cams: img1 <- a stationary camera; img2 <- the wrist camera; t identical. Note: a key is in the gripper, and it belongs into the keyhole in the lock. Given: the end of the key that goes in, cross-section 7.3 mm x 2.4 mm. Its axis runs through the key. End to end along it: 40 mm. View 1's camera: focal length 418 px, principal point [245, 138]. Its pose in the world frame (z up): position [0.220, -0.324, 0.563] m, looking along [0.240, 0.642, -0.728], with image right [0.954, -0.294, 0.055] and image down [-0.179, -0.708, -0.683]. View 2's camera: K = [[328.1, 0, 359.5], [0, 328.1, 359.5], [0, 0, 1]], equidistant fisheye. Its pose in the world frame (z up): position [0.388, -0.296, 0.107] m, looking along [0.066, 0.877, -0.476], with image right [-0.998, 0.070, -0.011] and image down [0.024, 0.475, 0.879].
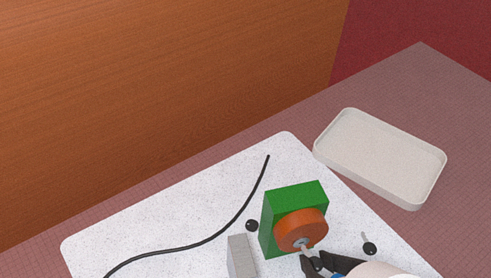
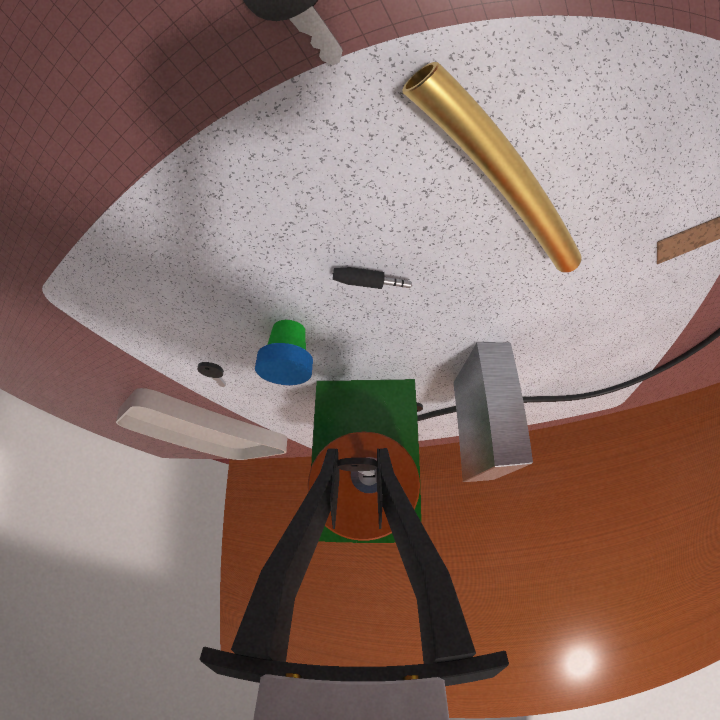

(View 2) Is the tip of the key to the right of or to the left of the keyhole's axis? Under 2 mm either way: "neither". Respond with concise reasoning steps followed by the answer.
Leading end at [369, 473], keyhole at [369, 474]
Gap along the axis ≈ 3.2 mm
Pushed straight in, it lands at [369, 474]
Its miss has a component of 0.3 px to the right
Scale that way ≈ 1.61 px/mm
Offset = 0.3 / 1.61 = 0.2 mm
Answer: neither

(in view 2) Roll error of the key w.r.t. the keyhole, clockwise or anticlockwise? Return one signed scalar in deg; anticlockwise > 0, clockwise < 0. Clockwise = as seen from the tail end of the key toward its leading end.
1

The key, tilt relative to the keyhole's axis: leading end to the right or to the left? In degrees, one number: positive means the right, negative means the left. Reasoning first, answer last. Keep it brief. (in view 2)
Leading end at [369, 473]
30 mm back along its center line: [357, 464]
If it were straight, that would be at [367, 465]
The difference has a component of 10.2 px to the left
At about 1.9 px/mm, that's 10.2 / 1.9 = 5.4 mm
Its tail end leans asin(5.4 / 30) = 10° that way, so its leading end points to the right
Answer: 10
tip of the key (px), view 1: [302, 245]
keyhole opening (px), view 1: [301, 242]
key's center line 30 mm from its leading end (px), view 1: [314, 264]
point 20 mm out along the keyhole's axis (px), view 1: [307, 256]
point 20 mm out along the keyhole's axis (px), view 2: [368, 469]
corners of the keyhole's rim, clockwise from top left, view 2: [362, 472], [375, 472], [375, 477], [362, 477]
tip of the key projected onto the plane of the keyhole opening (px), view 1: [301, 242]
